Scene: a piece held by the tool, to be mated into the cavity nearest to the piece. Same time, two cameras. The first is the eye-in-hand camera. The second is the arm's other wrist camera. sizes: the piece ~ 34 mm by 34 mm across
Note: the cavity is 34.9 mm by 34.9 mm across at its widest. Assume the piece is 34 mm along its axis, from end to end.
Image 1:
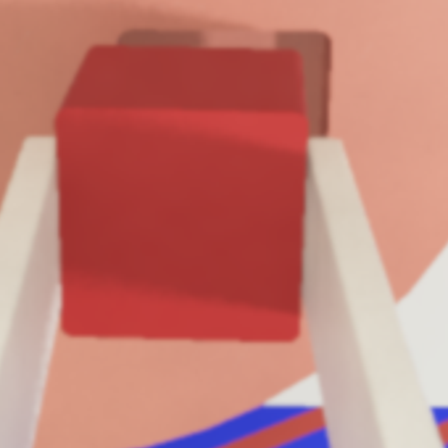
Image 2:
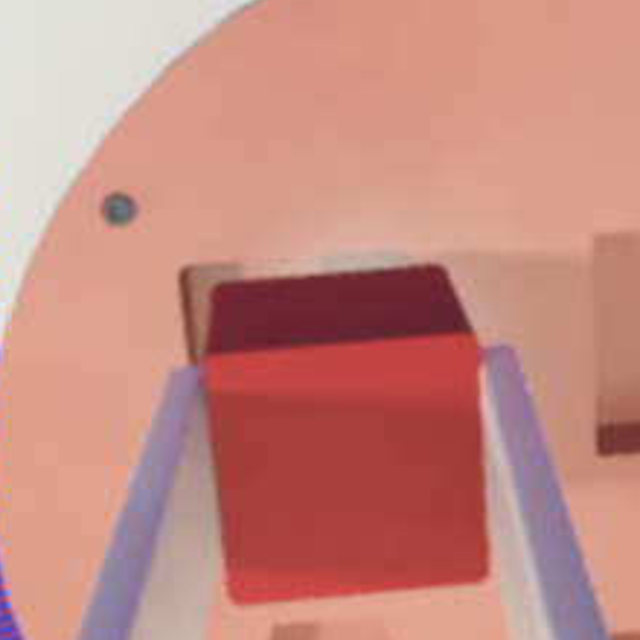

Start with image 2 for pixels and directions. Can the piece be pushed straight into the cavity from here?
Not yet. Swing the piece's rear end 3.1 degrees to the left, pivoting on its leading end. Shift the piece 0.0051 m to the left and 0.0008 m away from the viewer. Then push it straight in.
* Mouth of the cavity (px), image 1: (223, 133)
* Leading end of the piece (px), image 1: (193, 150)
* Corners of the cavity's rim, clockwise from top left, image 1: (117, 29), (333, 31), (324, 231), (119, 230)
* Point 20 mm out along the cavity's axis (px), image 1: (227, 172)
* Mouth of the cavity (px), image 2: (304, 368)
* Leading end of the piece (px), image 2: (337, 384)
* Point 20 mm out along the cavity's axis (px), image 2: (300, 414)
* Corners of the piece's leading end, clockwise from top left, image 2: (208, 282), (447, 261), (459, 481), (233, 502)
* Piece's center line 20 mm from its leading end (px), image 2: (344, 433)
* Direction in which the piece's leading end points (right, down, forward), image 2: [-0.07, -0.35, 0.94]
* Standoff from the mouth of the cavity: 0.0087 m
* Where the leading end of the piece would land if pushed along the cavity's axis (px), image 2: (338, 365)
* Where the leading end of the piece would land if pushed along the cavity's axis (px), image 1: (192, 133)
